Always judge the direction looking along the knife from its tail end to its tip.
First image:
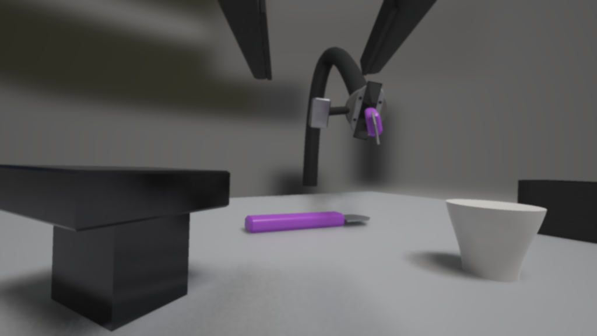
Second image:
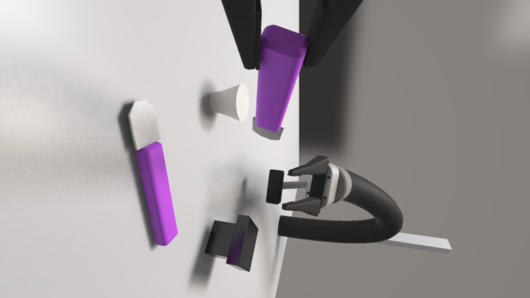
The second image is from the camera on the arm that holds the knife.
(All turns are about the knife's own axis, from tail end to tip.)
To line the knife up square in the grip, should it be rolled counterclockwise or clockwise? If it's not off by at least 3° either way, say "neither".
Counterclockwise
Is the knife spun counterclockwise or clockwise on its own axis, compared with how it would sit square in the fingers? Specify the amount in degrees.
Clockwise, 26°
